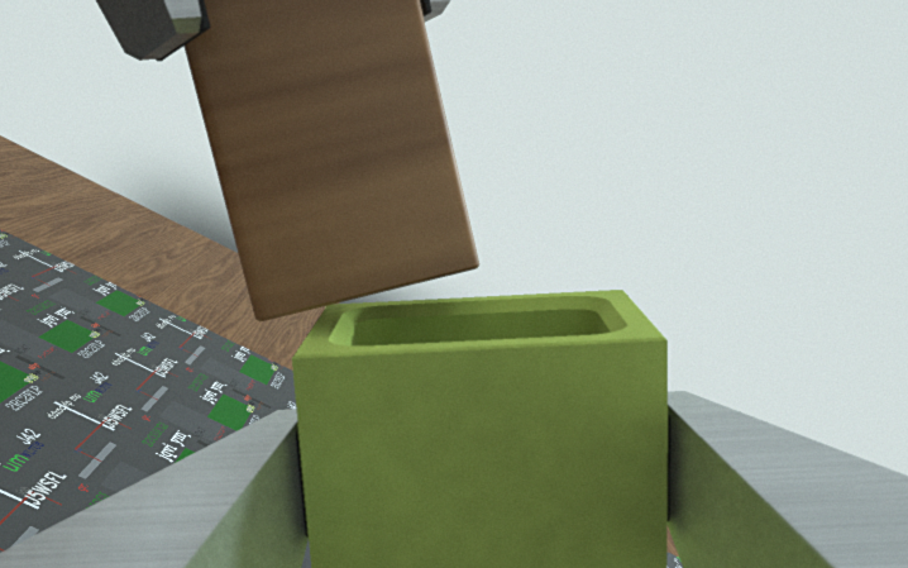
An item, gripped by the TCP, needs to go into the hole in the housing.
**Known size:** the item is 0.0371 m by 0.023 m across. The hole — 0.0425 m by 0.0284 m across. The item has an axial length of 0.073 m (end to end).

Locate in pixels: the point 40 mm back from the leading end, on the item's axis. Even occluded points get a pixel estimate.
(307, 55)
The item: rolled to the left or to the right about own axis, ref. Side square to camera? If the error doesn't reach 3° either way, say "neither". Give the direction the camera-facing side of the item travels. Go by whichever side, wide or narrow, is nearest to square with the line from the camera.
Right
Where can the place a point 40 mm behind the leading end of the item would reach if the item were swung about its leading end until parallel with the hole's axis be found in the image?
(347, 45)
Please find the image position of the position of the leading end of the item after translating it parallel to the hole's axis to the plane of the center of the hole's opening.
(367, 318)
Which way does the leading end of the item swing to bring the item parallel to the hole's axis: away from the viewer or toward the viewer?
Away
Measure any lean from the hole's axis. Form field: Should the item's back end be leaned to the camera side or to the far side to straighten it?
The back end should be leaned 7° to the camera side.
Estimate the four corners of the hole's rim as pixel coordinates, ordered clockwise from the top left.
(356, 308), (594, 296), (618, 330), (337, 344)
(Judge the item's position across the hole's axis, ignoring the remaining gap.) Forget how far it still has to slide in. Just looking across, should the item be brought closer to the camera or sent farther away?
closer
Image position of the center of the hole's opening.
(475, 318)
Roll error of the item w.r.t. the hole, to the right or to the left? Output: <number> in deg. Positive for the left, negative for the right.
-10
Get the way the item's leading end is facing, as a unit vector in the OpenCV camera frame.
[0.23, 0.96, 0.14]
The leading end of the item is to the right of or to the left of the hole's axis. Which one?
Left
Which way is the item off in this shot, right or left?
It's off to the left.
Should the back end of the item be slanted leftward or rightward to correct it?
It should be slanted rightward.
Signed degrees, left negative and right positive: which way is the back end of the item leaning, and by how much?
-10°
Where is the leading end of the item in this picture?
(365, 293)
